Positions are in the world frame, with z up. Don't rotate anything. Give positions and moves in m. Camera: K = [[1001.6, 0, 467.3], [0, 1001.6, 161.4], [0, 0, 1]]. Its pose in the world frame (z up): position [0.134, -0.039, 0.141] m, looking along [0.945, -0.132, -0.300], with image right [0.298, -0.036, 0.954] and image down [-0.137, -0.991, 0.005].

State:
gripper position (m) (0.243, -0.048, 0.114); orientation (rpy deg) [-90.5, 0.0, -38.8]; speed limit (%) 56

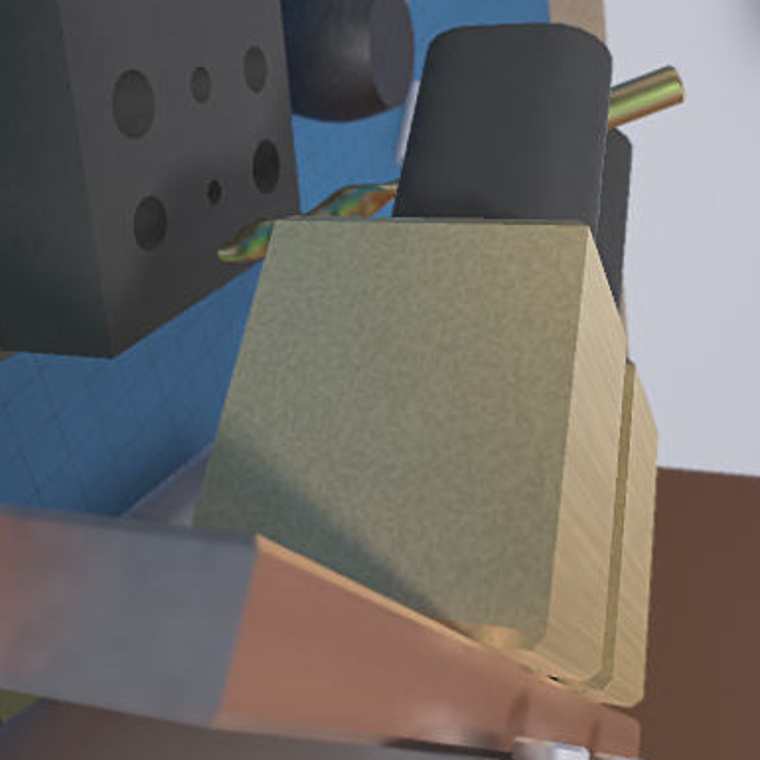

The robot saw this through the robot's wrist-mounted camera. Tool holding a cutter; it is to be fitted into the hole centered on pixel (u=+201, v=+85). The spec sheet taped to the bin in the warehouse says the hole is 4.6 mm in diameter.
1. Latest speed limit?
56%

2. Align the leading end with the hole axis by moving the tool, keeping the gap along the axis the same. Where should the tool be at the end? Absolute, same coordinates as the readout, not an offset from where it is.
(0.254, -0.029, 0.114)
